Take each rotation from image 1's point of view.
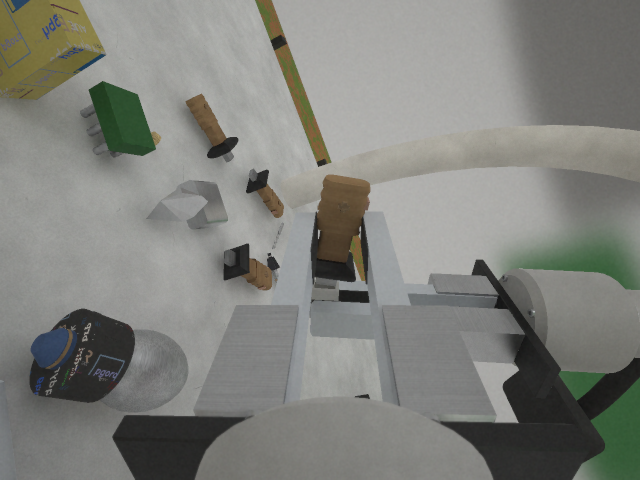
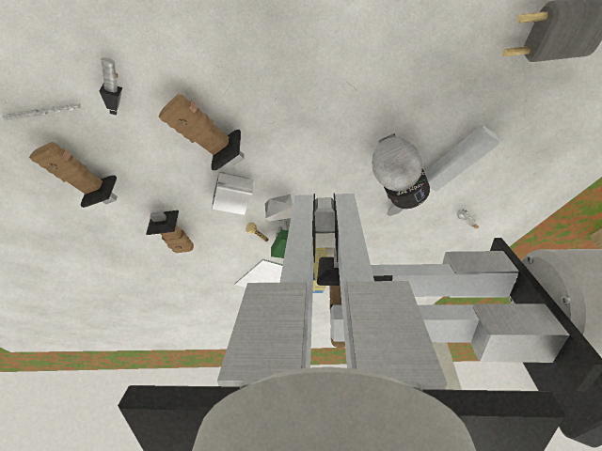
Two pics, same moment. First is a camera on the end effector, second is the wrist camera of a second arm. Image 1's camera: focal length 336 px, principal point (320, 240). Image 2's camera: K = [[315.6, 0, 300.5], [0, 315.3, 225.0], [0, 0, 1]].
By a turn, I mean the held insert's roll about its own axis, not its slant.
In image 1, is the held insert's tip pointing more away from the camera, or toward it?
away
